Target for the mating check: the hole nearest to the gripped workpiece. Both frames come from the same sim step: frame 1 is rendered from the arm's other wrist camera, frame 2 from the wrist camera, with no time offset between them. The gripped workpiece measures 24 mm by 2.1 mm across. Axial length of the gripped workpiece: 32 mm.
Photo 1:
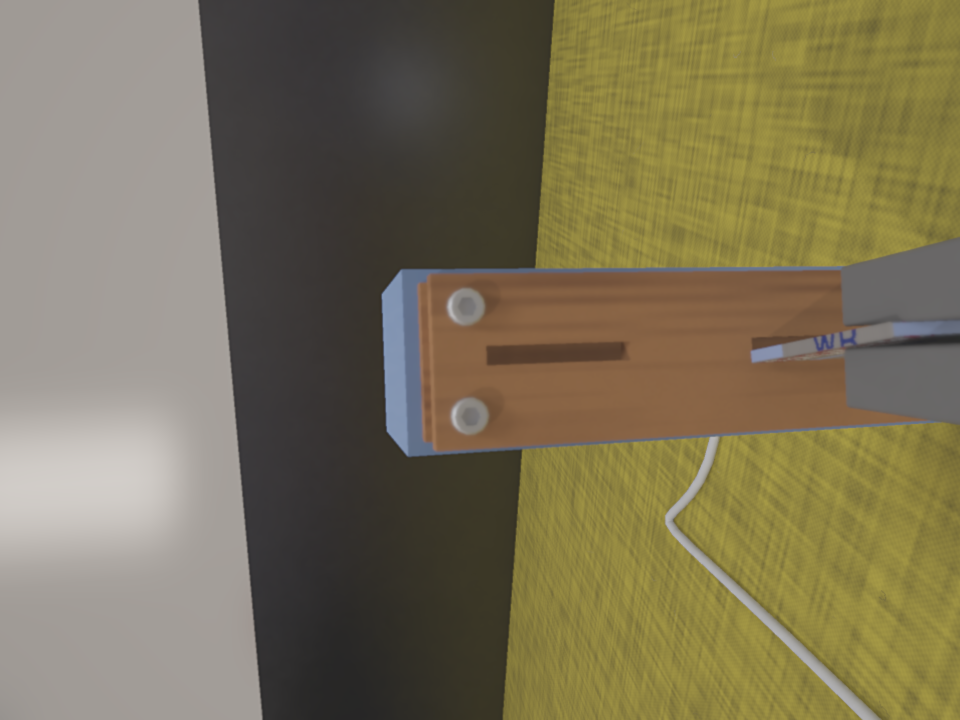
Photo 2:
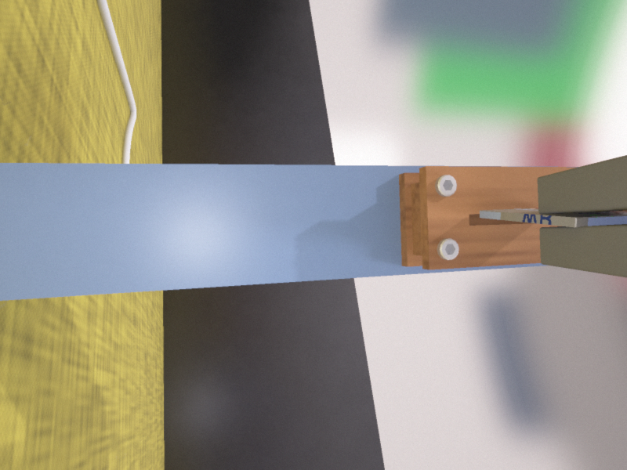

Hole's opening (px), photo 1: (814, 344)
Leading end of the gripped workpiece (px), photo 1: (811, 354)
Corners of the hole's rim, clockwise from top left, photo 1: (751, 337), (873, 333), (874, 351), (752, 355)
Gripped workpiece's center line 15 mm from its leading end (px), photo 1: (874, 342)
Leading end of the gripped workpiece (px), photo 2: (515, 212)
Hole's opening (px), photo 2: (507, 218)
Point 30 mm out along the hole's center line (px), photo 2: (599, 213)
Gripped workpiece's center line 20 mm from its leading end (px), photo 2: (573, 216)
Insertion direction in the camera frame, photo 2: [-0.26, 0.00, 0.97]
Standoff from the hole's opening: 1.4 mm
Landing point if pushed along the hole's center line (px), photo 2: (511, 212)
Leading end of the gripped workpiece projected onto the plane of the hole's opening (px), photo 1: (806, 354)
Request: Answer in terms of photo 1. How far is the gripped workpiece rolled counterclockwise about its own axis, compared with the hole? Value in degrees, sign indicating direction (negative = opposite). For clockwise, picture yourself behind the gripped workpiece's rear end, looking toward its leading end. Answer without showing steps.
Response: 0.7
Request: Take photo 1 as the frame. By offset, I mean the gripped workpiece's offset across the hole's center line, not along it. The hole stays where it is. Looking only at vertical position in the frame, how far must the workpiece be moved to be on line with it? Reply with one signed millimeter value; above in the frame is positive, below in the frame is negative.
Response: +1.7 mm
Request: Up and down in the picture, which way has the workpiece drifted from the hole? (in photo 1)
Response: Down
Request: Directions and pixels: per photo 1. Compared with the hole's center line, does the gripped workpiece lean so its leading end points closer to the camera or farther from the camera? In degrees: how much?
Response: 0.5 degrees farther
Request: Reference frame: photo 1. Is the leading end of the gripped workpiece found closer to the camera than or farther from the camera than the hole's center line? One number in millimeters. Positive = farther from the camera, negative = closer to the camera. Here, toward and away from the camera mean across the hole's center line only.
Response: -1.7
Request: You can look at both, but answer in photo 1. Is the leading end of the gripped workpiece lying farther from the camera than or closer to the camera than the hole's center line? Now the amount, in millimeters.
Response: 1.7 mm closer
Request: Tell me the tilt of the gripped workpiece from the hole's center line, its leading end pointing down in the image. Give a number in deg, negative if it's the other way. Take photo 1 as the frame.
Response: 6.1
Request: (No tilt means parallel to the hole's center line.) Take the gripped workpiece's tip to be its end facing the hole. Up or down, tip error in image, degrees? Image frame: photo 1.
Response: Down 6.1°
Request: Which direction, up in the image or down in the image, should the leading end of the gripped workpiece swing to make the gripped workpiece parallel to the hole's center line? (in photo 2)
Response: Down
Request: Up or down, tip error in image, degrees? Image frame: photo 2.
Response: Up 6.1°
